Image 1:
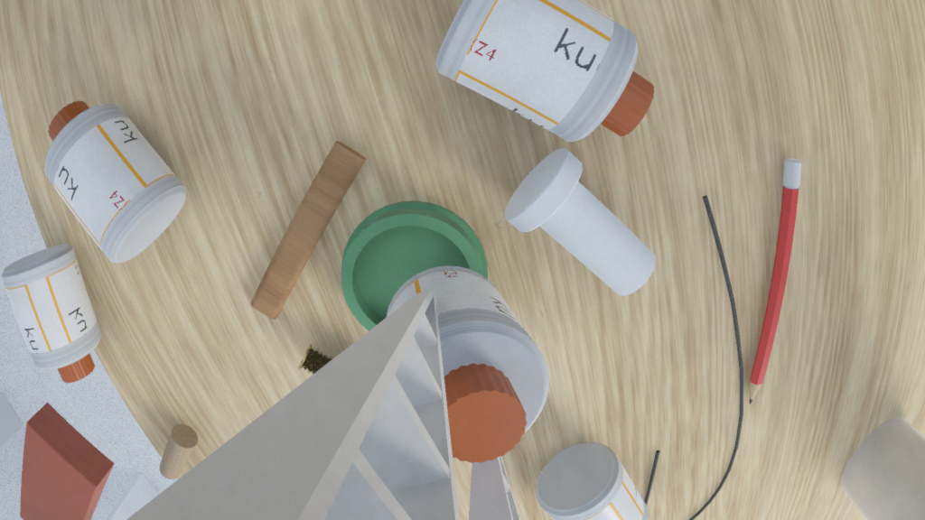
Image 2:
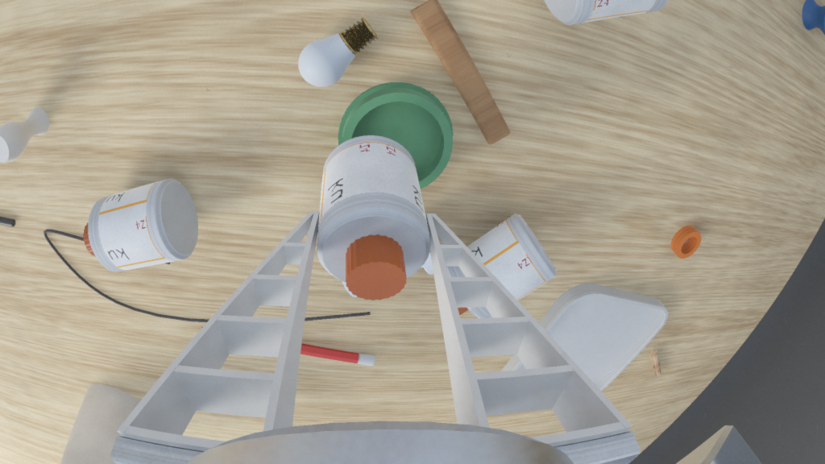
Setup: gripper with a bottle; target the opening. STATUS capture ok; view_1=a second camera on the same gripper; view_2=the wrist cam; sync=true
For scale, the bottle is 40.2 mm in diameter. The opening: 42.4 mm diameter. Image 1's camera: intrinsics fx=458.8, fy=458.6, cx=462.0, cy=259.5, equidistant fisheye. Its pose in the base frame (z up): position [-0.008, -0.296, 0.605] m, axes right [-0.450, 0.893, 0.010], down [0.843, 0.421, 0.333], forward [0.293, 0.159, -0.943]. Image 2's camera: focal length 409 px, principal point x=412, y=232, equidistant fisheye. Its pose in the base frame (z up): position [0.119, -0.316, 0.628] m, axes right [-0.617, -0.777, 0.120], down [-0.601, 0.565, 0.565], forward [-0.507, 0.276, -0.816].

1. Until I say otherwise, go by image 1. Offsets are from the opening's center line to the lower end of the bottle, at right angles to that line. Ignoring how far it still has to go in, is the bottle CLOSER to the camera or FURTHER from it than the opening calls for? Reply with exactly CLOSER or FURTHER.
FURTHER
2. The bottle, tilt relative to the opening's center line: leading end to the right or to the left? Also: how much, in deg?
8° left
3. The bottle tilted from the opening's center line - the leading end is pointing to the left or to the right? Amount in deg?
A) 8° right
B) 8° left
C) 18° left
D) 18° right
B
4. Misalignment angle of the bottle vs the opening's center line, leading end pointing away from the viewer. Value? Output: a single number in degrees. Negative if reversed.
5
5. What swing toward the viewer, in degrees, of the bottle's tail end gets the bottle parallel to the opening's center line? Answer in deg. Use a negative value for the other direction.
-5
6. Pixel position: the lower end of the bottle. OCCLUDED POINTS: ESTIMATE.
x=445, y=321
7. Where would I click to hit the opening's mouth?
x=411, y=284
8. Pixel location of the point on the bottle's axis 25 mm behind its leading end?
x=457, y=355
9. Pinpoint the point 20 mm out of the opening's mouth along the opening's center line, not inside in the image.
x=405, y=308
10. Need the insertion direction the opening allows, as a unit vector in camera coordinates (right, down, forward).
[-0.01, -0.33, 0.94]
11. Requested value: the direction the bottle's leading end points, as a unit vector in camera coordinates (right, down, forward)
[-0.17, -0.27, 0.95]
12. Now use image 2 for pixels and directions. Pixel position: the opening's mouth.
x=397, y=146
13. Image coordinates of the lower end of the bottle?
x=369, y=172
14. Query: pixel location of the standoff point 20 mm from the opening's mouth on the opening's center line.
x=402, y=165
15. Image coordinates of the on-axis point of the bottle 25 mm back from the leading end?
x=371, y=210
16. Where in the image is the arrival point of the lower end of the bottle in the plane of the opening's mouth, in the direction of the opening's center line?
x=368, y=162
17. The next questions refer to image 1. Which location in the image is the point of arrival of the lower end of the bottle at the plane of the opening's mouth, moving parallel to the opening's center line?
x=446, y=308
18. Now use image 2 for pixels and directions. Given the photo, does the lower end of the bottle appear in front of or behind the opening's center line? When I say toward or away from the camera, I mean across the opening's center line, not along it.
behind
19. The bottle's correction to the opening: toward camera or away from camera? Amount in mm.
Toward camera, 5.8 mm.
